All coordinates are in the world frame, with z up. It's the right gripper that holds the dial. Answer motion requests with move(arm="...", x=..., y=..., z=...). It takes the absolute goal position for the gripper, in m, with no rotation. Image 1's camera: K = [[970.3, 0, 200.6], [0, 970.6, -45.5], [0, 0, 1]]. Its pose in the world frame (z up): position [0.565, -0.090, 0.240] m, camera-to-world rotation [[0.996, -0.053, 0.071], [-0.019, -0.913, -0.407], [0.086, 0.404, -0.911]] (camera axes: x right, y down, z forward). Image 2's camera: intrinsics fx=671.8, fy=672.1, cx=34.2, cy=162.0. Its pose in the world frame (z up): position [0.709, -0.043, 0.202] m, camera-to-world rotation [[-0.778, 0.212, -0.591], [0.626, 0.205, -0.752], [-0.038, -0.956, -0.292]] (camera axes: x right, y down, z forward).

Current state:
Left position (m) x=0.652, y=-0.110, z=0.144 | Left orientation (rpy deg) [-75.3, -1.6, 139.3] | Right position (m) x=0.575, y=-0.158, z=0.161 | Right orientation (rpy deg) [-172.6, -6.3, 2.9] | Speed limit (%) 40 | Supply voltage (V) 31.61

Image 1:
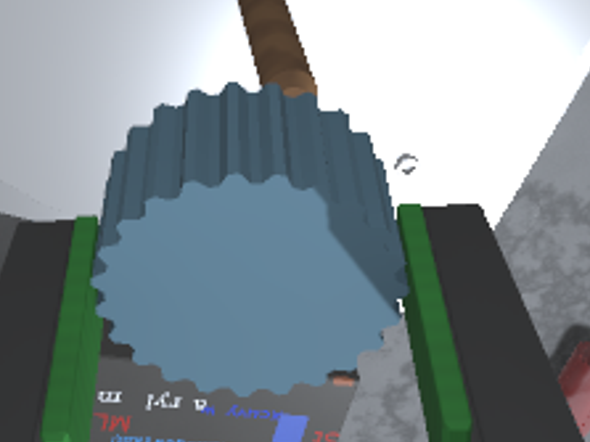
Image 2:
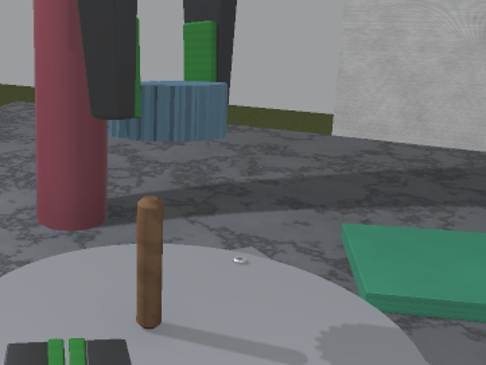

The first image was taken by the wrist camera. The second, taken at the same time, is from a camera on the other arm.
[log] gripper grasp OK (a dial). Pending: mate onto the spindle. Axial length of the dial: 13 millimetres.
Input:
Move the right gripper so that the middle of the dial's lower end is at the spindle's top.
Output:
move(arm="right", x=0.583, y=-0.157, z=0.145)
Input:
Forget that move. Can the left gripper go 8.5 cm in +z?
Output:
move(arm="left", x=0.652, y=-0.110, z=0.229)
